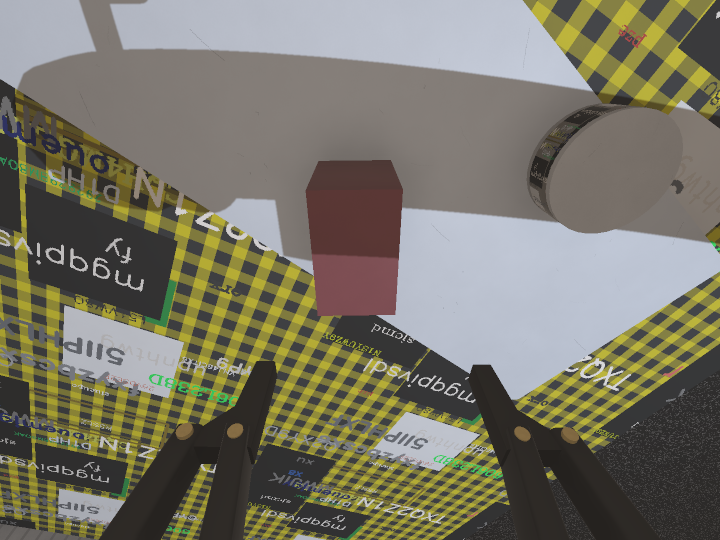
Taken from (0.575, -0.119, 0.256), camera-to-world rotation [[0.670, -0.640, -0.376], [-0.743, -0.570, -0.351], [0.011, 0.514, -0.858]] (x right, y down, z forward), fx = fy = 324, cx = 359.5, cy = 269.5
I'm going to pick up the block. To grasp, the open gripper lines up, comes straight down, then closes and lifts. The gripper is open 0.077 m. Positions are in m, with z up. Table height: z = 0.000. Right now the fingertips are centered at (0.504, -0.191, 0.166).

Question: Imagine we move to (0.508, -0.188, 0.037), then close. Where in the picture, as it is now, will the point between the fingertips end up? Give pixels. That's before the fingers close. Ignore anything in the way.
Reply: (366, 228)

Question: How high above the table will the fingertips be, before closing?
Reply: 0.037 m

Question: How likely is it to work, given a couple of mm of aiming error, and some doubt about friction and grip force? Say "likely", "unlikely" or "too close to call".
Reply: likely

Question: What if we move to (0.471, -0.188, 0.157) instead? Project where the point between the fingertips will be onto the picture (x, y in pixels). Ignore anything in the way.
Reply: (318, 390)

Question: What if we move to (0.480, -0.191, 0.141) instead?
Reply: (337, 357)

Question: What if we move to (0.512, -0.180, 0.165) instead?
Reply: (364, 344)

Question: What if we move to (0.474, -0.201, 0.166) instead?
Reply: (344, 417)

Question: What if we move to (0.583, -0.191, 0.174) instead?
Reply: (564, 247)

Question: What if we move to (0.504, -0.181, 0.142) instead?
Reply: (354, 318)

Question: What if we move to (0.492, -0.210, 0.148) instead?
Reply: (383, 374)

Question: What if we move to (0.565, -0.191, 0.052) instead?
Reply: (431, 178)
